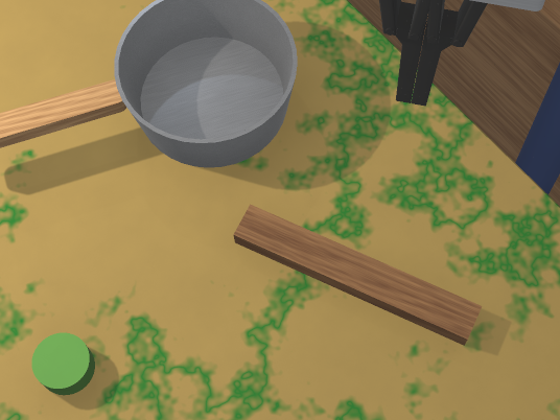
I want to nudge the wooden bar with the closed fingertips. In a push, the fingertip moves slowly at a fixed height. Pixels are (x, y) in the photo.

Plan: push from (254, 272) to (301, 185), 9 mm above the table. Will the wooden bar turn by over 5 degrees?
Yes

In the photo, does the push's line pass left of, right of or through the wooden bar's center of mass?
Left of it

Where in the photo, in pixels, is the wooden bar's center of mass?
(355, 273)
